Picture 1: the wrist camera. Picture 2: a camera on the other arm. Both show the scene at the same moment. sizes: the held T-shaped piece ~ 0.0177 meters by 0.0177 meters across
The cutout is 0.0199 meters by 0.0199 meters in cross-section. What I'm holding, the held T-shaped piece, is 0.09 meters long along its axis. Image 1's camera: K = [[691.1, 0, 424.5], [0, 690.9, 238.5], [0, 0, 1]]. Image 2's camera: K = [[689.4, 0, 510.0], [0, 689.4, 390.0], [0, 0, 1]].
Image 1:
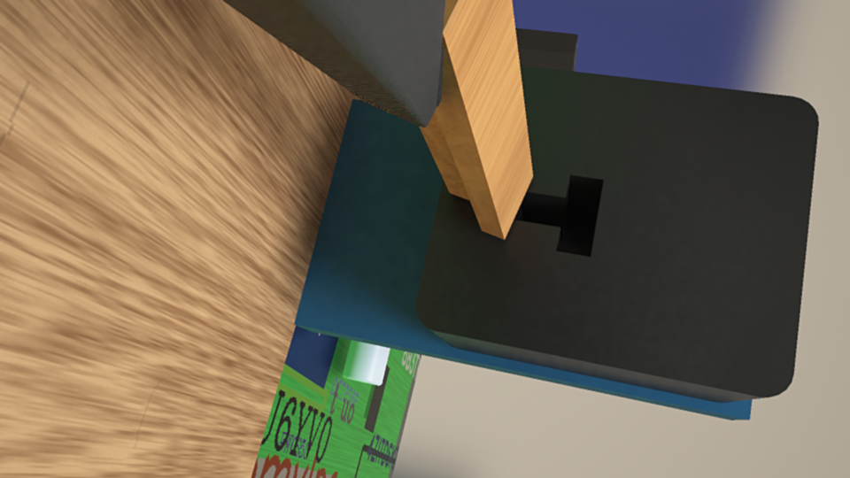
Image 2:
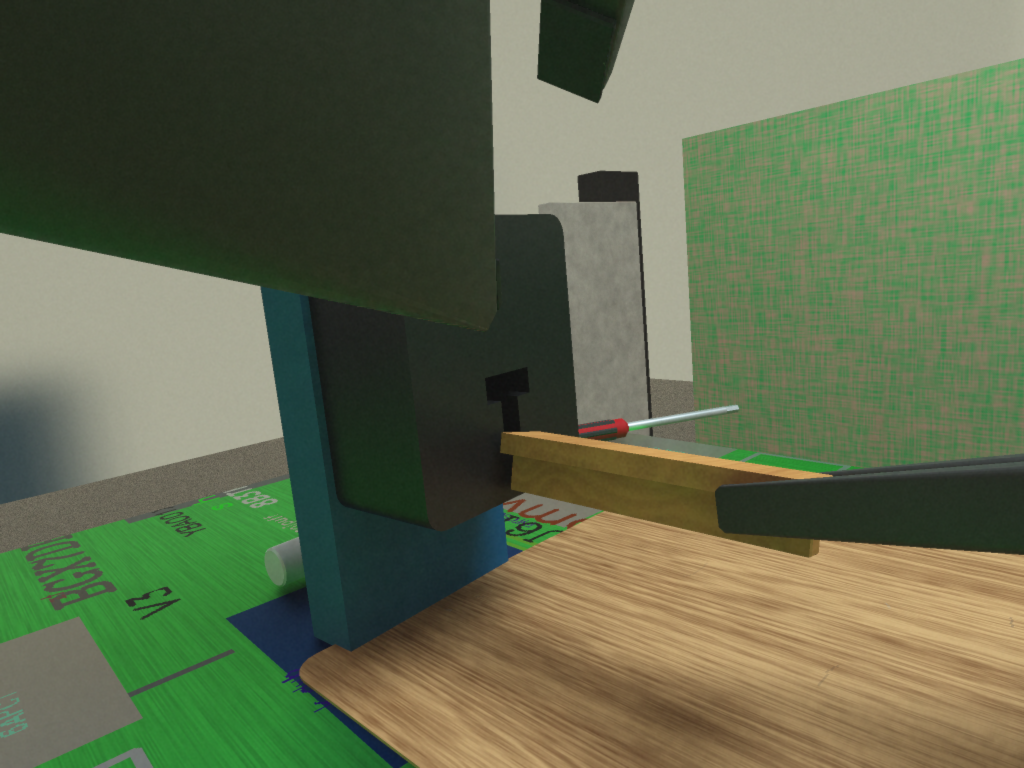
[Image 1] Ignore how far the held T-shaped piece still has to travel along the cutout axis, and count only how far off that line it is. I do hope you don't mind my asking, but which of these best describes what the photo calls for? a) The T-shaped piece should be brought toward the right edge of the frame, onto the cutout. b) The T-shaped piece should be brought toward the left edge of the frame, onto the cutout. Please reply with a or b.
a

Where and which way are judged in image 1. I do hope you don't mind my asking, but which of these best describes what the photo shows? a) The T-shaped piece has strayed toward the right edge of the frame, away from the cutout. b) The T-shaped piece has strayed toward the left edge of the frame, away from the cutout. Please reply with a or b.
b

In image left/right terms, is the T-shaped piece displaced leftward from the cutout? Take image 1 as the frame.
Yes

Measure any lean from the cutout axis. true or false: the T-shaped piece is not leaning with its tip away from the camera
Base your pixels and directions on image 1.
true

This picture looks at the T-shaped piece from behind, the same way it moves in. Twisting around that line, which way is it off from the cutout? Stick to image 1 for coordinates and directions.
Clockwise.

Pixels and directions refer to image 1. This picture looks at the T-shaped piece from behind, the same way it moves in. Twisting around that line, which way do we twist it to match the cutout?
Counterclockwise.

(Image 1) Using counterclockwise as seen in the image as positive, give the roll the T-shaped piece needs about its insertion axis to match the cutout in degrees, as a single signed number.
12.6

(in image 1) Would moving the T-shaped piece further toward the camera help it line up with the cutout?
Yes

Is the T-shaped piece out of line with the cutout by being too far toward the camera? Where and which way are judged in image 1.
No
